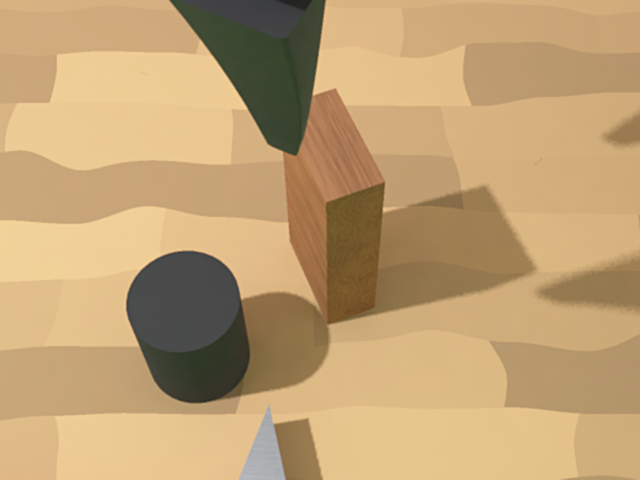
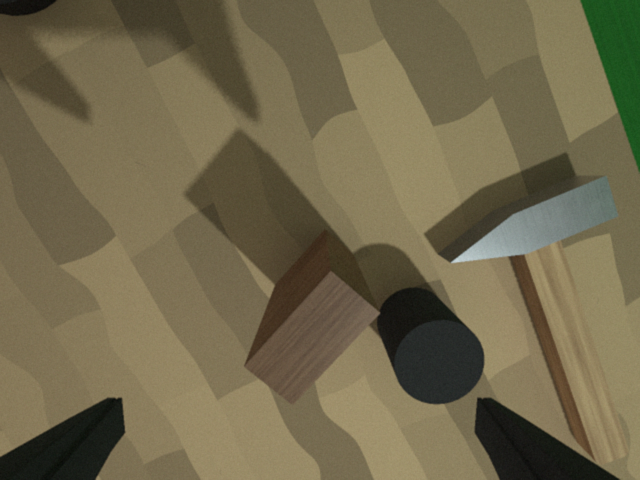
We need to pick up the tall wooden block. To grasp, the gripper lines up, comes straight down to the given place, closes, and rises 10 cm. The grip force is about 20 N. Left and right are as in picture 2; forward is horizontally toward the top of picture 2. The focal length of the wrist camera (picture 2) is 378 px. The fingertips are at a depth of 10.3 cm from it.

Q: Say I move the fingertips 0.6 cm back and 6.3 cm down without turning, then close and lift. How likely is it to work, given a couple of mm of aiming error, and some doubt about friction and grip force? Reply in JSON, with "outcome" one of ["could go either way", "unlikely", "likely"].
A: {"outcome": "likely"}

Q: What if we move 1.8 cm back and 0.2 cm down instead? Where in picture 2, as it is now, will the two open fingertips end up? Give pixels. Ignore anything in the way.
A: (132, 469) and (468, 469)

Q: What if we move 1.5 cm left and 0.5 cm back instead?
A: (70, 432) and (419, 431)

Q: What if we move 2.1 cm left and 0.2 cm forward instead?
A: (42, 408) and (397, 408)

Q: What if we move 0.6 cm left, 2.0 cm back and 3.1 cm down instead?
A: (155, 412) and (420, 412)
